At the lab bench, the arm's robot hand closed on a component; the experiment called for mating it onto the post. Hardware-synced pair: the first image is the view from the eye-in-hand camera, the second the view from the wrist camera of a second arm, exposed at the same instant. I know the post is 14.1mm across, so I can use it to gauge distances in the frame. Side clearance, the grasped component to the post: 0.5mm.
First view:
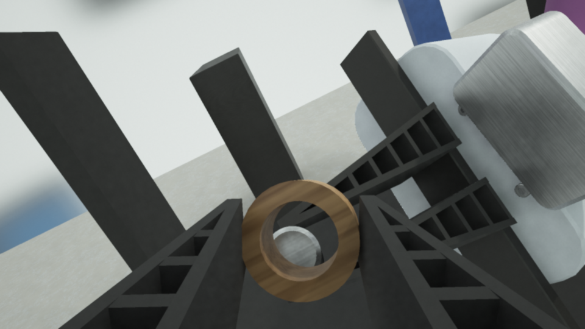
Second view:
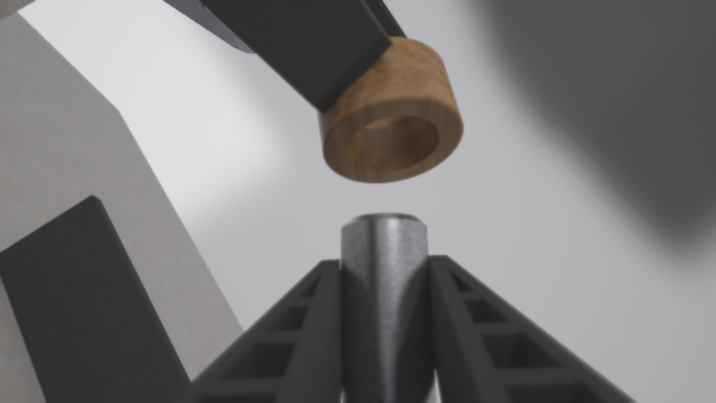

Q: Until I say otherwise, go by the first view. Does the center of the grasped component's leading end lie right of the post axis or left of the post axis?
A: right
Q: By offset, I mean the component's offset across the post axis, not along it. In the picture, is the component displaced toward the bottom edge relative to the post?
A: No
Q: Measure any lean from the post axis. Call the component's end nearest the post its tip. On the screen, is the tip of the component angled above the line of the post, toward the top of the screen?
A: Yes
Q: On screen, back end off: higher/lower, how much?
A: Lower, 14.1°
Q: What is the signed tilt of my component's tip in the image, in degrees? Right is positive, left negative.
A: 7.9°
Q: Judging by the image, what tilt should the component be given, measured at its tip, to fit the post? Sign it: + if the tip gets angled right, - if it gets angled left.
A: -7.9°
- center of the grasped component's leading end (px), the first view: (306, 232)
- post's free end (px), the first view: (292, 254)
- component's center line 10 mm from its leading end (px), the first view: (300, 239)
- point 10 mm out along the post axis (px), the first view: (291, 252)
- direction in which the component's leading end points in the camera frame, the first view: [0.15, 0.04, 0.99]
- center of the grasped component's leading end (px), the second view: (393, 146)
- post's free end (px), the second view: (383, 221)
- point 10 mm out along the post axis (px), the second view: (381, 163)
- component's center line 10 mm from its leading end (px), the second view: (382, 98)
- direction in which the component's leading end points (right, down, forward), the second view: [0.16, 0.86, -0.49]
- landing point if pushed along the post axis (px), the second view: (396, 213)
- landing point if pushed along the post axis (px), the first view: (306, 237)
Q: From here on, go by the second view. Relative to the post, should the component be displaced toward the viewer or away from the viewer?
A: Away from the viewer
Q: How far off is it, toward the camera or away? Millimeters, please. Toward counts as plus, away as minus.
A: +5.0 mm
